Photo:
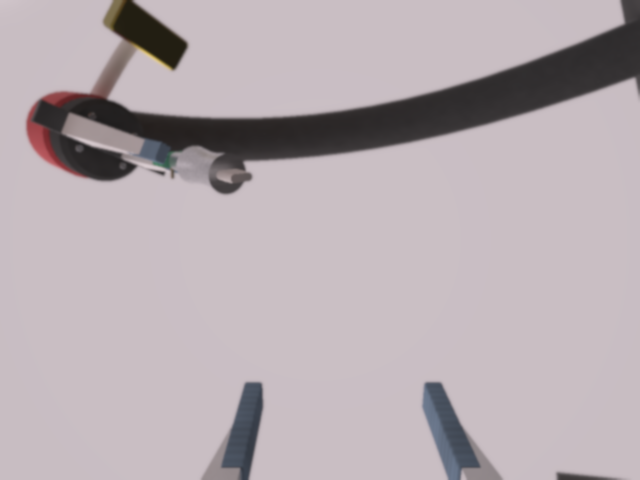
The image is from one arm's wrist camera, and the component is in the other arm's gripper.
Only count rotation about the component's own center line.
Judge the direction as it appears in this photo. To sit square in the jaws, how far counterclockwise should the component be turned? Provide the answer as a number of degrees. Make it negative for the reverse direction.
-27
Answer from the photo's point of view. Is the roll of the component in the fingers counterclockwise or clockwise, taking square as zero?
counterclockwise
